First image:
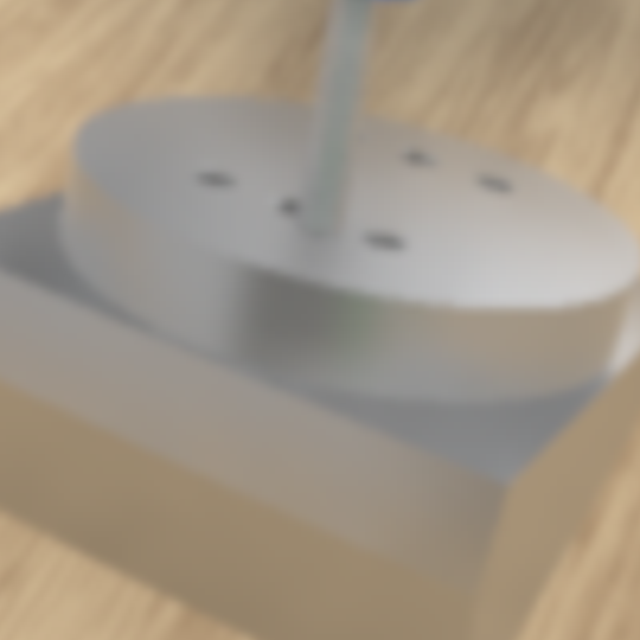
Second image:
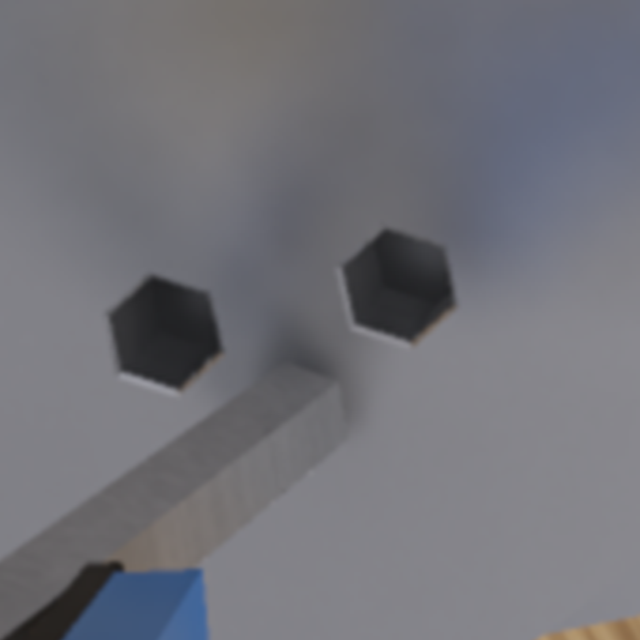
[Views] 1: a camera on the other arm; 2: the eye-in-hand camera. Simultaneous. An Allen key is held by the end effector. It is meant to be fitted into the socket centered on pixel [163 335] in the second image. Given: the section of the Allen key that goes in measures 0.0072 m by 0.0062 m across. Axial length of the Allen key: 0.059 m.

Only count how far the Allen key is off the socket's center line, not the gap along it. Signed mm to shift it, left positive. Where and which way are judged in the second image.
8.5 mm

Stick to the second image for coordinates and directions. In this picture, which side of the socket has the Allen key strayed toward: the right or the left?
It has strayed toward the right.

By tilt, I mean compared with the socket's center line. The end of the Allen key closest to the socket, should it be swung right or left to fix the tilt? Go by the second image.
It should be swung left.

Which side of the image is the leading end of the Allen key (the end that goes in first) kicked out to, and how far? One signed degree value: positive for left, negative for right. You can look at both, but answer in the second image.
-6°

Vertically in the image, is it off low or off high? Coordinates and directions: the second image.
Low

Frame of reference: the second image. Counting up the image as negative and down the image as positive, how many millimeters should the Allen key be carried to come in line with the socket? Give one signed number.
-5.0 mm

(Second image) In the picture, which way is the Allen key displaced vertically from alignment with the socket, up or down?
Down

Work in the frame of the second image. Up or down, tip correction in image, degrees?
Up 4°

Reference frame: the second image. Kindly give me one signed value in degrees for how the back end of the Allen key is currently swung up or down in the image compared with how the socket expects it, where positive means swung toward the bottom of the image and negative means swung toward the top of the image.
-4°
